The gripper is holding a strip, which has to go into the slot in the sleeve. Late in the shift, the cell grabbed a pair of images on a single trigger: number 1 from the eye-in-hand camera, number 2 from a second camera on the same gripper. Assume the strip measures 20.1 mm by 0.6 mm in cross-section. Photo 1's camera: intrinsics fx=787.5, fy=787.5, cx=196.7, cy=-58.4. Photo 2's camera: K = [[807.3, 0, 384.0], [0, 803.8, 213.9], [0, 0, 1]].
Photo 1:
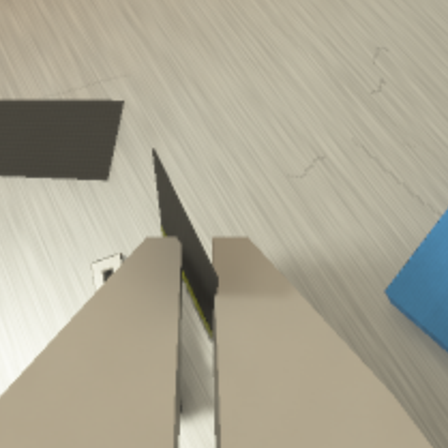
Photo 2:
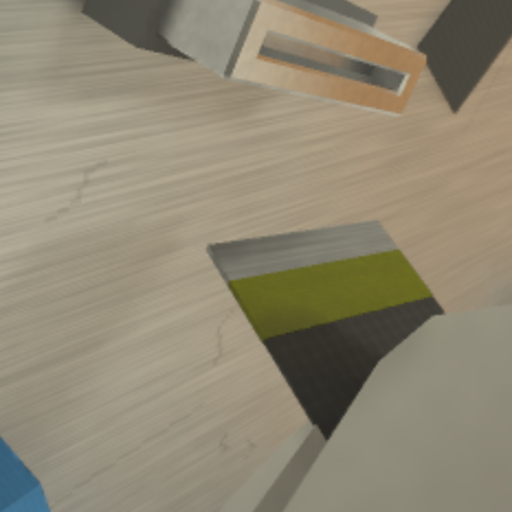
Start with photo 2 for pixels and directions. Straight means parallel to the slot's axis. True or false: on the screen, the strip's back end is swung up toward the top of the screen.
False
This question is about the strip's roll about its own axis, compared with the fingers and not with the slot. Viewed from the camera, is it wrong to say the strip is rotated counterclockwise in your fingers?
No
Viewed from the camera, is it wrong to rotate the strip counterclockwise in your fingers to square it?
Yes
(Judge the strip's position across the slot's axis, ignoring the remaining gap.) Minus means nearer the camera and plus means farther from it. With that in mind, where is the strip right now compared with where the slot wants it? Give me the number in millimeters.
+5.3 mm
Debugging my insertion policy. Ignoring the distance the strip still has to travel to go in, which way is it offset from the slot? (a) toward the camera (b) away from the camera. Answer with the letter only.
b
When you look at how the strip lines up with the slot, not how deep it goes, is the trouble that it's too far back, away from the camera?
Yes
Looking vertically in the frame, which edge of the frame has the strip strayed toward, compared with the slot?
The bottom edge
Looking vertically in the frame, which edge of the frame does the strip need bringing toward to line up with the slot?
The top edge
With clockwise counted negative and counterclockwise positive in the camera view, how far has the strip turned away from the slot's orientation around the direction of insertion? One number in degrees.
+13°
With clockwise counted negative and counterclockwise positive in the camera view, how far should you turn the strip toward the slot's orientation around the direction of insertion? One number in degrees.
-13°
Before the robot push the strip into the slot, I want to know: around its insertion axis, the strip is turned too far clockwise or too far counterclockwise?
Too far counterclockwise
